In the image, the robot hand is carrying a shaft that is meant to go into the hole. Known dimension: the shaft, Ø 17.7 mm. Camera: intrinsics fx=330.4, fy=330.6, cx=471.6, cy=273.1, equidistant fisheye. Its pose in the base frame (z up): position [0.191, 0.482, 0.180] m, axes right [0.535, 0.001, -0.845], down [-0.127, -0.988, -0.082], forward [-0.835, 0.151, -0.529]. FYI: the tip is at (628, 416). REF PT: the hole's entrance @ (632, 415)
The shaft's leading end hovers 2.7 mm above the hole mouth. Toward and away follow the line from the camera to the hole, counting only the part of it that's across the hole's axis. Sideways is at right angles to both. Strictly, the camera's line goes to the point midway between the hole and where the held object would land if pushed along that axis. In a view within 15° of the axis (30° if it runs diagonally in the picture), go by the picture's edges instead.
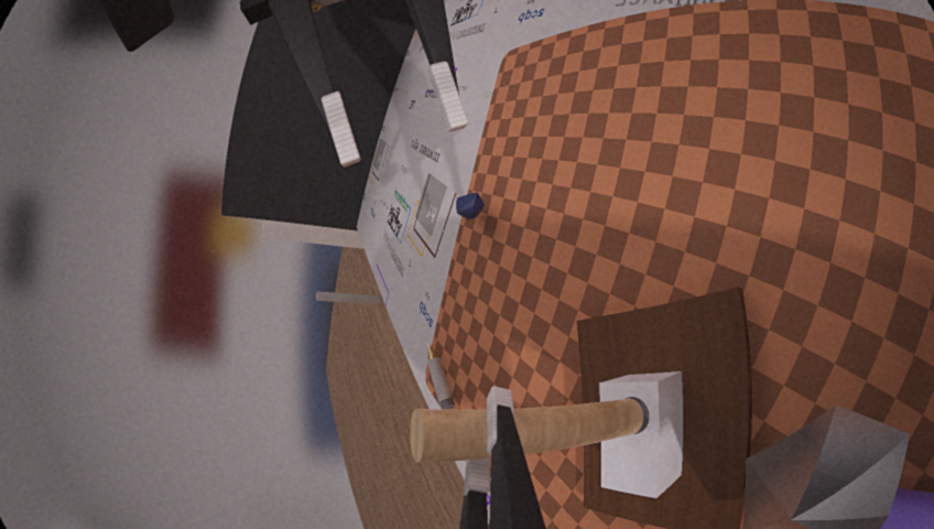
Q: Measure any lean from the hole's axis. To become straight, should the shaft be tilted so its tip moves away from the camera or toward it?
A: It should be tilted so its tip moves away from the camera.
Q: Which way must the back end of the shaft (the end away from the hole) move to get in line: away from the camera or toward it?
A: Toward it
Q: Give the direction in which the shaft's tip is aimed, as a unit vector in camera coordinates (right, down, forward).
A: [0.92, 0.15, 0.37]
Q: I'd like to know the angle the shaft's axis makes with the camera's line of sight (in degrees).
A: 40
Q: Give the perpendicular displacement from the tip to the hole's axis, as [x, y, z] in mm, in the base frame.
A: [0.5, -0.1, 0.0]
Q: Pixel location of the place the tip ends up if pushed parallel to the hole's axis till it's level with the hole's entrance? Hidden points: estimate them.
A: (631, 415)
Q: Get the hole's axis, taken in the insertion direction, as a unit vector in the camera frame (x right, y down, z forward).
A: [0.84, 0.08, 0.53]
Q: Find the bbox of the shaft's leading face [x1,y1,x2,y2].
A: [615, 398, 643, 434]
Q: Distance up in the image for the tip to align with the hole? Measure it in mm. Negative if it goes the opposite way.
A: -0.3
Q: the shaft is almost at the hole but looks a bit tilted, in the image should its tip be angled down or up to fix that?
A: its tip should be angled up.
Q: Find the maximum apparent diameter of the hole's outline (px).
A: 38
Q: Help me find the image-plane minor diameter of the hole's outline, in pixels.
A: 32
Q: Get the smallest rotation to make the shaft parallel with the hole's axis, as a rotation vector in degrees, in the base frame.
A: [5, 9, 0]
